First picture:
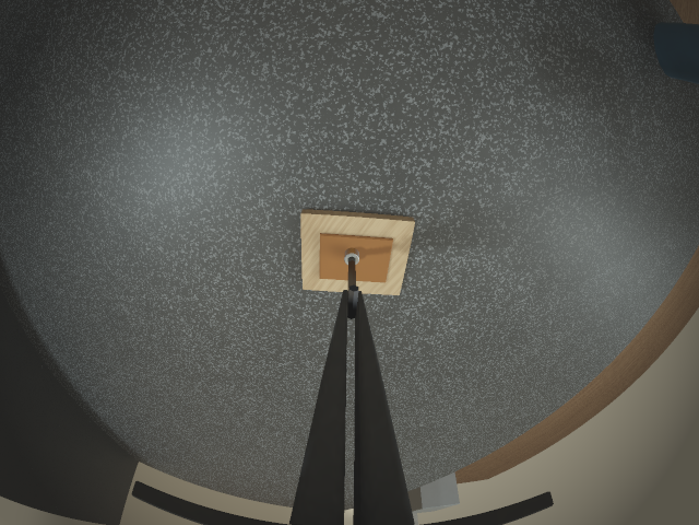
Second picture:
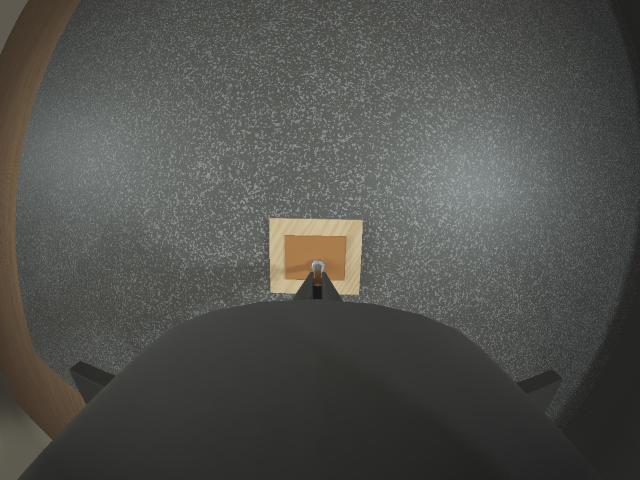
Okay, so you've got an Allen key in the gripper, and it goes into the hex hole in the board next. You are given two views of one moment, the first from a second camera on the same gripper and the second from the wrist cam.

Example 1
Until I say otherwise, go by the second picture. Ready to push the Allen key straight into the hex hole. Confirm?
Yes. It's lined up and straight, so slide it straight in.

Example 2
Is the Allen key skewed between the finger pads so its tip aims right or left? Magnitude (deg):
0°
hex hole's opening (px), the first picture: (351, 260)
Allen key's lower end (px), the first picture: (351, 263)
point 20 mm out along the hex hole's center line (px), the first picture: (351, 279)
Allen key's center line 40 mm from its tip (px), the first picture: (351, 308)
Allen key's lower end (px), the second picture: (317, 268)
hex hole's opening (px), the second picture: (318, 267)
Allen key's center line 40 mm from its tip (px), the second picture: (317, 287)
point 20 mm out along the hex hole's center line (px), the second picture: (317, 275)
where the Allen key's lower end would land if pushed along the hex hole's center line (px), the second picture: (317, 267)
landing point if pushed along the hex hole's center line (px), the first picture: (352, 259)
